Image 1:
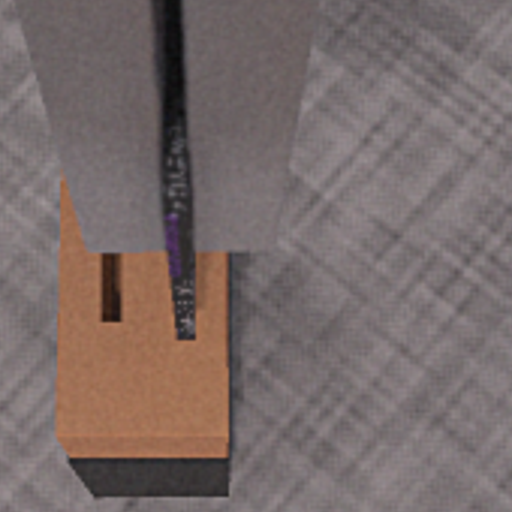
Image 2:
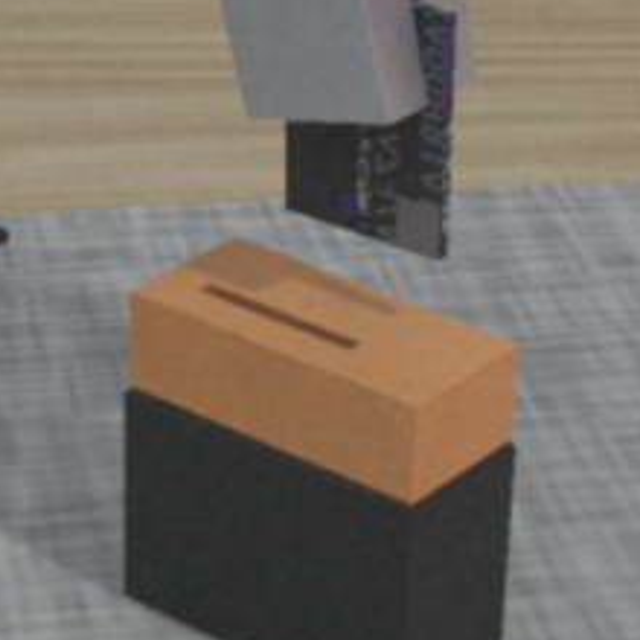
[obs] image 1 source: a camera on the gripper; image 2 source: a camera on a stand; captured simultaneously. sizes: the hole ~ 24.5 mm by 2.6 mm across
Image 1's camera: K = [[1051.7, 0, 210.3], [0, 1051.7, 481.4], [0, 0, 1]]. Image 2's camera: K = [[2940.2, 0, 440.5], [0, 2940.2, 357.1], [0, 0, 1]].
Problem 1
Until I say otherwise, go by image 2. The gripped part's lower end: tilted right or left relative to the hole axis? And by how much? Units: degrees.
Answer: right, 1 degree

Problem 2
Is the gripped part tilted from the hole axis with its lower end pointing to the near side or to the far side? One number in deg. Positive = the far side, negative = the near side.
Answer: -1

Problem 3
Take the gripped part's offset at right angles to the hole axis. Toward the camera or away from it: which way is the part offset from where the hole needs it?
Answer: Away

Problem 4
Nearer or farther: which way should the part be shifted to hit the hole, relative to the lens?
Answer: Nearer
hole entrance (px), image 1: x=112, y=229
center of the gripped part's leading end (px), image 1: x=186, y=242
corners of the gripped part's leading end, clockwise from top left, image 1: x=177, y=146, x=195, y=146, x=195, y=341, x=177, y=341
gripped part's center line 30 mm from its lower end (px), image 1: x=176, y=99
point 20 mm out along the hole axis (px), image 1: x=93, y=153
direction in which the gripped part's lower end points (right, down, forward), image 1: [0.01, 0.19, 0.98]
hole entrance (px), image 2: x=277, y=316
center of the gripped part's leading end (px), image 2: x=365, y=233
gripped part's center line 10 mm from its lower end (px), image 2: x=366, y=159
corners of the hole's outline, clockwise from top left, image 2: x=196, y=289, x=209, y=282, x=361, y=343, x=349, y=350
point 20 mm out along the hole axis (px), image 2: x=281, y=170
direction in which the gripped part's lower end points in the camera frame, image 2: [-0.03, 0.89, 0.46]
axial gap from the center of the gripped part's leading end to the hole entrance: 9.9 mm
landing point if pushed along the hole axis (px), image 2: x=362, y=304
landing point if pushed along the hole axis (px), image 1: x=188, y=273

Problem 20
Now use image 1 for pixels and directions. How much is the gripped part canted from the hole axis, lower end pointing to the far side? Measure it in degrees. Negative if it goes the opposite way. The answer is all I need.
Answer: -1
